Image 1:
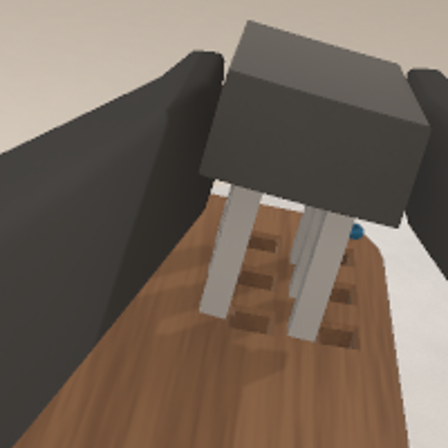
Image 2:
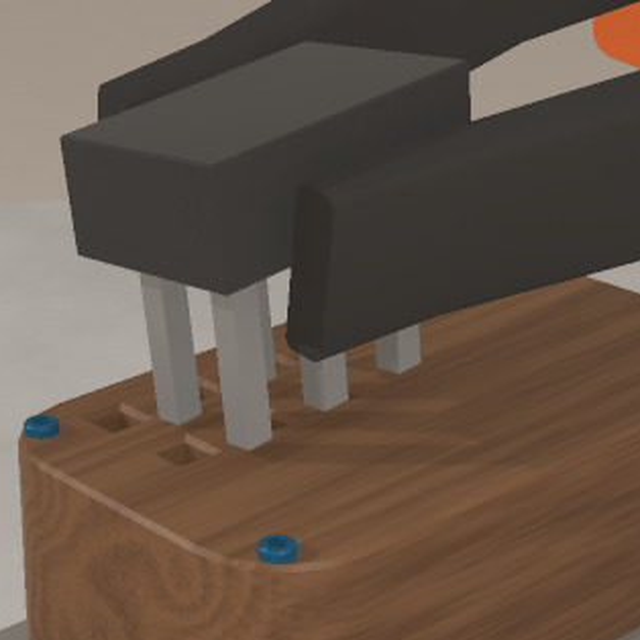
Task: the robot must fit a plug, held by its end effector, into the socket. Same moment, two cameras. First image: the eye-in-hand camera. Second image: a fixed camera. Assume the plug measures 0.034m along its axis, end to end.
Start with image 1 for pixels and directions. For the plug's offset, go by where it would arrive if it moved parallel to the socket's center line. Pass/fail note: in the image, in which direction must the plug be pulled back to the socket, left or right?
Right

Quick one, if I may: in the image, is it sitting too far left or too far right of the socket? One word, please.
left

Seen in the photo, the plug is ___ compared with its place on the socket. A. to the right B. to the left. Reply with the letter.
B

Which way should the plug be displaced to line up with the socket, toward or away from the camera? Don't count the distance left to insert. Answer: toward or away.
away

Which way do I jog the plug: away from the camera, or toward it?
away

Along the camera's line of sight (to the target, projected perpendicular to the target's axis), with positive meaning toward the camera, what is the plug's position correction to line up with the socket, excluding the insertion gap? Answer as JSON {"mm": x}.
{"mm": -5.4}

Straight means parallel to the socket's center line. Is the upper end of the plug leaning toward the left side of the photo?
No

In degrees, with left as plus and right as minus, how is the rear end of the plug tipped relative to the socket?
-5°

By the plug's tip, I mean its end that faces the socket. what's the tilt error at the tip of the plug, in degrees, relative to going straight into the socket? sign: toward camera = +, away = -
+5°
